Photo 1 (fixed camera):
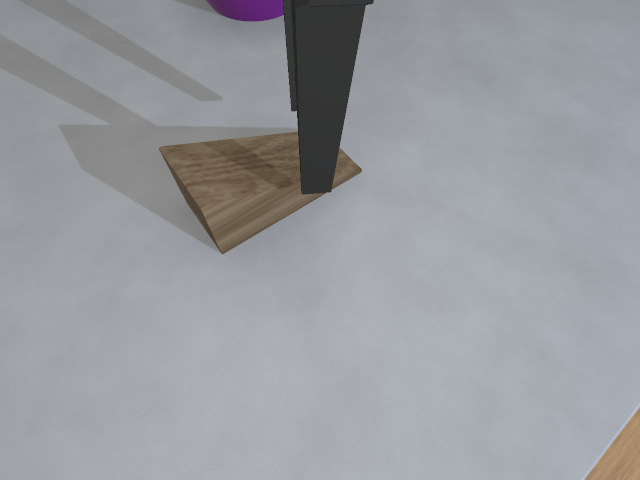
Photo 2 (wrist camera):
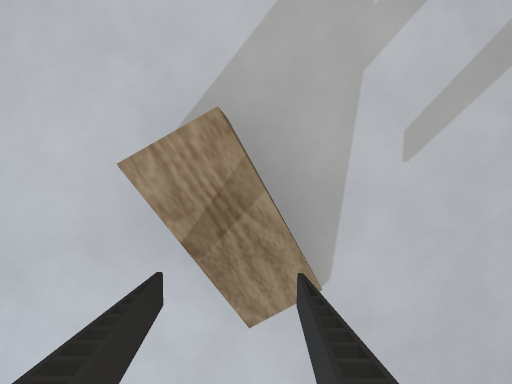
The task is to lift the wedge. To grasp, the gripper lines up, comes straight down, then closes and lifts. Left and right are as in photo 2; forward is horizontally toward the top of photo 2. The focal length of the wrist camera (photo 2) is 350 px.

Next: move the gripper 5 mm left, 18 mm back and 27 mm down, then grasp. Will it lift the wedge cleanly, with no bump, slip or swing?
No.

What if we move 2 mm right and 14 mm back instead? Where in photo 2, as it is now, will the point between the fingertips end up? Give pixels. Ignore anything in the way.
(233, 320)

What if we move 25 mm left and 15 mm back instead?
(174, 321)
